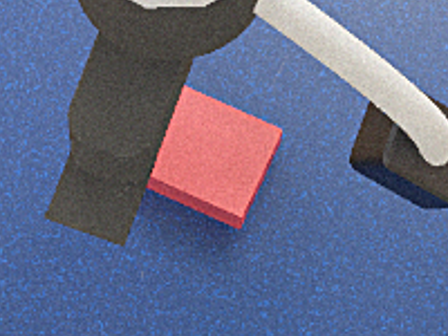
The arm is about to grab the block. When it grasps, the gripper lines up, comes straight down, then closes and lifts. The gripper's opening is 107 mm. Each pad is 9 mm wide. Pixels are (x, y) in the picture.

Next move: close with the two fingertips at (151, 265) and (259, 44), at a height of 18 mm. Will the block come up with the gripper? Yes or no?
Yes
